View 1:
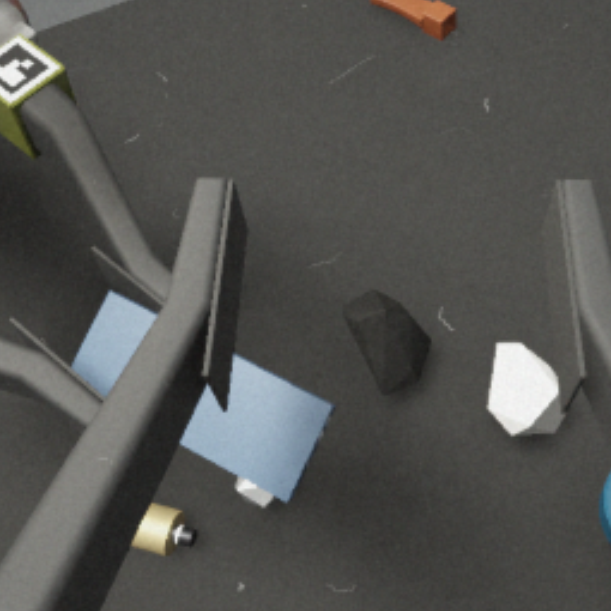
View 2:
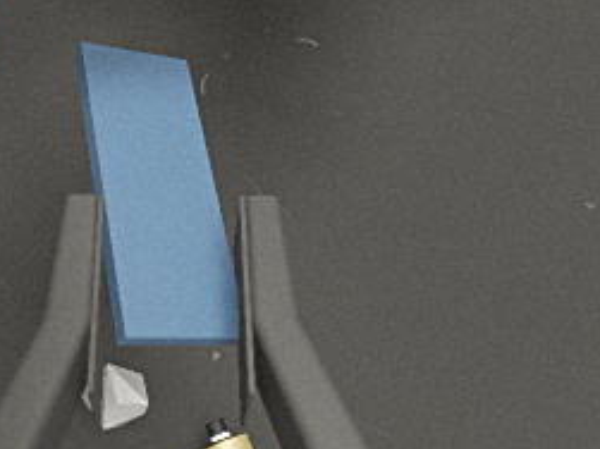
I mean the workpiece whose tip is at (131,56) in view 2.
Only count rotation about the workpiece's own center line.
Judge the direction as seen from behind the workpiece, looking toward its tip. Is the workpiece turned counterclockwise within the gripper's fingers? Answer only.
no
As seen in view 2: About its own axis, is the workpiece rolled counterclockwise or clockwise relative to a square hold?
clockwise
